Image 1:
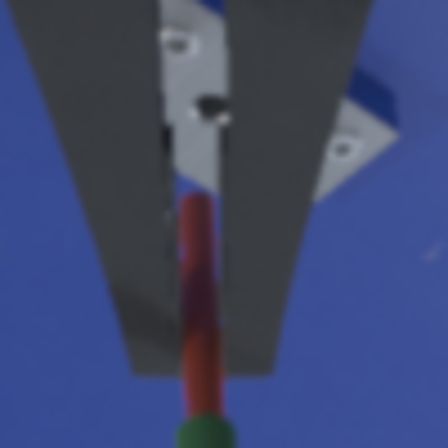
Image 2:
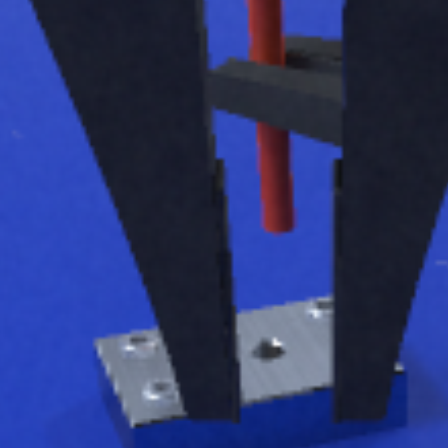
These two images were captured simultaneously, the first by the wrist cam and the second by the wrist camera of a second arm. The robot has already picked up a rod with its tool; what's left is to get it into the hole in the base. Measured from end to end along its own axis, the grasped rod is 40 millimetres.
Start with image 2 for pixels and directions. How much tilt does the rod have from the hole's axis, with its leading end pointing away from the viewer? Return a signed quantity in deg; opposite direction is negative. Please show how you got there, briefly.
Leading end at (279, 226)
20 mm back along its center line: (270, 83)
If it were straight, that would be at (273, 81)
The difference has a component of 2.4 px toward the viewer
At about 2.86 px/mm, that's 2.4 / 2.86 = 0.8 mm
Its back end leans asin(0.8 / 20) = 2° that way, so its leading end points away from the viewer
Final answer: 2
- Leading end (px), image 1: (196, 202)
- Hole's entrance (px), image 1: (211, 108)
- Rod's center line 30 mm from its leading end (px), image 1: (204, 403)
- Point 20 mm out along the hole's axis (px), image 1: (209, 219)
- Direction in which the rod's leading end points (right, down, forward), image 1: [-0.05, -0.80, 0.60]
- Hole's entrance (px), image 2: (267, 349)
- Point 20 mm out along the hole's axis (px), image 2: (261, 219)
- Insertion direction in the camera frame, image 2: [0.02, 0.83, 0.56]
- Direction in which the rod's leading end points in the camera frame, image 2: [0.04, 0.80, 0.60]
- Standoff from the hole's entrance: 18.9 mm
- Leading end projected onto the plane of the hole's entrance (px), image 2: (284, 348)
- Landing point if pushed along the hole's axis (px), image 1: (199, 98)
